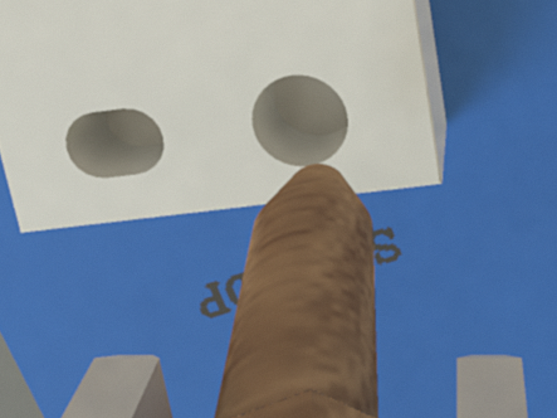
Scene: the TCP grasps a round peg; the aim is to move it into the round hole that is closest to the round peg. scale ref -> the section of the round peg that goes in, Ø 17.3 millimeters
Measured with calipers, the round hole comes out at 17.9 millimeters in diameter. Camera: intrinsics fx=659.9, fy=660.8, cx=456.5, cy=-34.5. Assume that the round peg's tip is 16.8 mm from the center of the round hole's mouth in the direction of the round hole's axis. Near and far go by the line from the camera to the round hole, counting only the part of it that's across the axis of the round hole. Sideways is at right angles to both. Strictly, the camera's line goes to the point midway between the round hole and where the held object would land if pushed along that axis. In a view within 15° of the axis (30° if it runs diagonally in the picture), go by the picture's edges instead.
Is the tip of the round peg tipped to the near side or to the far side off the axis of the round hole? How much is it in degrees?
near side, 6°
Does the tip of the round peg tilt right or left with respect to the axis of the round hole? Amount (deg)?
left, 13°
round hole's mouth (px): [300, 121]
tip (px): [317, 186]
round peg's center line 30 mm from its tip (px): [303, 354]
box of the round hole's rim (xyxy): [251, 74, 348, 166]
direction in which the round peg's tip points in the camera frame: [-0.14, -0.35, 0.93]
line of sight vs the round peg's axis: 39°
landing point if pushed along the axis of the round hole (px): [337, 141]
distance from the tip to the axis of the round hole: 7.9 mm
